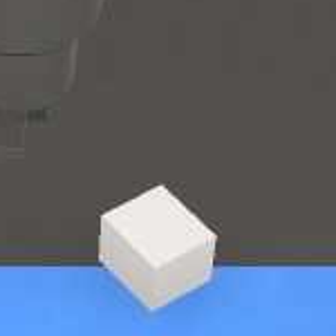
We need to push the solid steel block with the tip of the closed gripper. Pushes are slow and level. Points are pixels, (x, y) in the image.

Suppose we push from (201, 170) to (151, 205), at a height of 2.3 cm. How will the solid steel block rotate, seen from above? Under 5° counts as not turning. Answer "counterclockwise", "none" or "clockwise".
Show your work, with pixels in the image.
In the image, it goes mostly left.
The center of mass is at (156, 247). Projected to the push's height, it's at (157, 235).
The push's line passes above the center of mass.
Pushing left, above the center of mass, turns it counterclockwise.
Answer: counterclockwise
